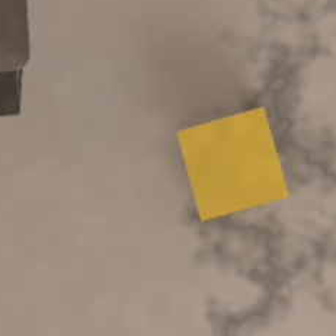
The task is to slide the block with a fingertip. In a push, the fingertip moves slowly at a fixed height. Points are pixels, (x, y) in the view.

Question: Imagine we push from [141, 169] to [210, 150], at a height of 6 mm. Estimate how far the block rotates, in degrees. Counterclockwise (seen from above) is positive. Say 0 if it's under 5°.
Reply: -11
